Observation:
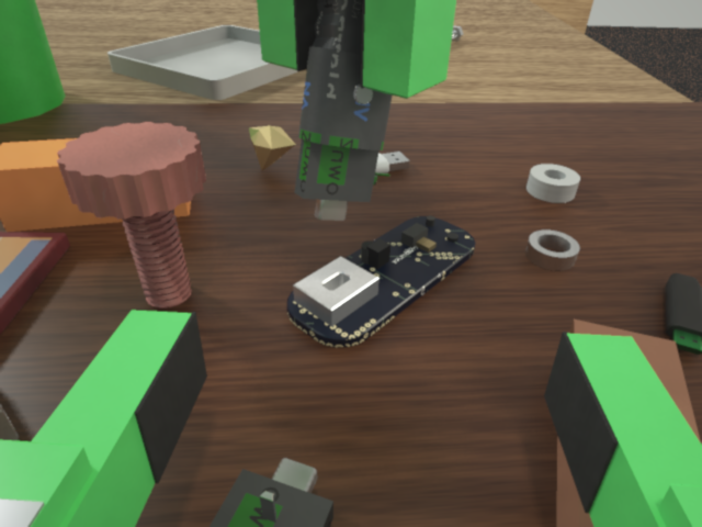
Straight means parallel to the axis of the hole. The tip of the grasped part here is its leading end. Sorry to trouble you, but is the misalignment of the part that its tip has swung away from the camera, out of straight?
No
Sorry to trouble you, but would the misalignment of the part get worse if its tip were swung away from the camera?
No
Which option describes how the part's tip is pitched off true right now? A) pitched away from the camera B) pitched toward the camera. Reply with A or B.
B
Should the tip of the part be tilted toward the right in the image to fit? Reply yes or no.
yes
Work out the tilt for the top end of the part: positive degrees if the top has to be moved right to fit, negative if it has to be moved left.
-8.9°
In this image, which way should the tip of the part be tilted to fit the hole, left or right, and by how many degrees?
Right, 8.9 degrees
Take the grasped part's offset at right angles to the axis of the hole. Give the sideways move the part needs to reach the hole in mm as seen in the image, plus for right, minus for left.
+2.1 mm
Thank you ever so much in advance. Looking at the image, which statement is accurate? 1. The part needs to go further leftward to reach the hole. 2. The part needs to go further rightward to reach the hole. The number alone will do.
2
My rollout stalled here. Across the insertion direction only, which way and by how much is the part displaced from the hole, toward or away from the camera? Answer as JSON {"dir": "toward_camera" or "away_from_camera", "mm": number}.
{"dir": "toward_camera", "mm": 2.3}
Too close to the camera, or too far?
Too close.
